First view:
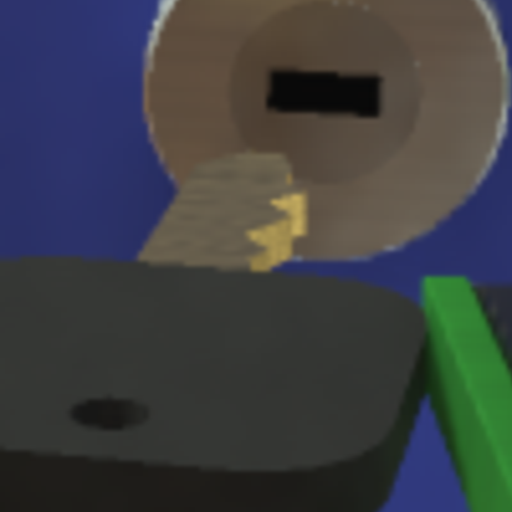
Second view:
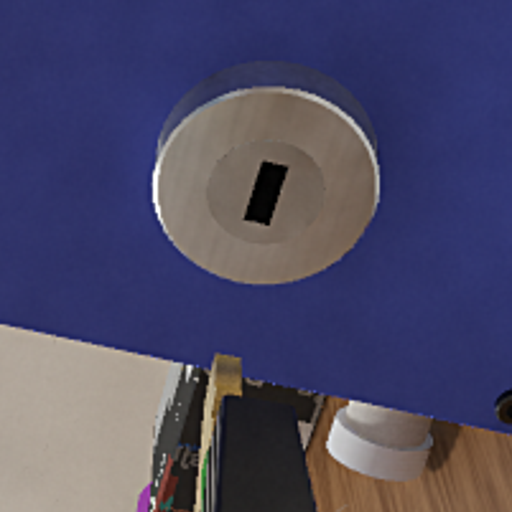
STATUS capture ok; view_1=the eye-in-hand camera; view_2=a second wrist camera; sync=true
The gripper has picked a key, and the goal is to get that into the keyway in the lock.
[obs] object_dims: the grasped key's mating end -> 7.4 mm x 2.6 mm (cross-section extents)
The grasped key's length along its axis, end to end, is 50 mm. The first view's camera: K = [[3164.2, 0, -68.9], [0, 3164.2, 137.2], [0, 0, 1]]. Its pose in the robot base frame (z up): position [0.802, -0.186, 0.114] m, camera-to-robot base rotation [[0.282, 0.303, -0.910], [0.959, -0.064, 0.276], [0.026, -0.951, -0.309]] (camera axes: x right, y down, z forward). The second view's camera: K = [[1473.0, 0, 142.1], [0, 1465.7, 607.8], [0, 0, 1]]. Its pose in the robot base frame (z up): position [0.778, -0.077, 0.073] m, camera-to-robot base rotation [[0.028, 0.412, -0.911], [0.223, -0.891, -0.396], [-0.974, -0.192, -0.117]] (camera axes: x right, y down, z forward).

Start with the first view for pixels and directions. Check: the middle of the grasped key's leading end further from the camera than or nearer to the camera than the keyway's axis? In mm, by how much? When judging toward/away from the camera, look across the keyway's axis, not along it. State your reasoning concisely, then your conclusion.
The first view: tip at [265, 173], keyway at [324, 93]
The second view: tip at [226, 363], keyway at [265, 193]
Let g be the gap along the axis, d the offset away from the first view's camera, and s the offset to the right in the first view
s ≈ -3.4 mm
In the first view it looks 5.2 mm out along the axis: 0.29 g + 0.96 d + 0.03 s = 5.2
In the second view it looks 16.7 mm out along the axis: 0.53 g + 0.24 d - 0.81 s = 16.7
Solving: g = 27.6 mm, d = -2.8 mm
Answer: 2.8 mm nearer
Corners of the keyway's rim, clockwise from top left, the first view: [269, 68], [383, 75], [379, 117], [266, 110]
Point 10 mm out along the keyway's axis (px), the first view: [321, 136]
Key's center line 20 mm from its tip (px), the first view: [203, 282]
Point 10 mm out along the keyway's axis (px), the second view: [264, 244]
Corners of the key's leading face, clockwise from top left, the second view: [215, 353], [240, 357], [236, 372], [211, 368]
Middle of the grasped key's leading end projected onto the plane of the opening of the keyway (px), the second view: [232, 212]
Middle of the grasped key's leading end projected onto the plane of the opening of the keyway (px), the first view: [279, 49]
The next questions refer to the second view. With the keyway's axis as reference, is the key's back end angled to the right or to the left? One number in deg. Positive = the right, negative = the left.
-2
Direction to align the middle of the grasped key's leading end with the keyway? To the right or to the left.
Right
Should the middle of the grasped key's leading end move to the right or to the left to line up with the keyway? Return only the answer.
Right
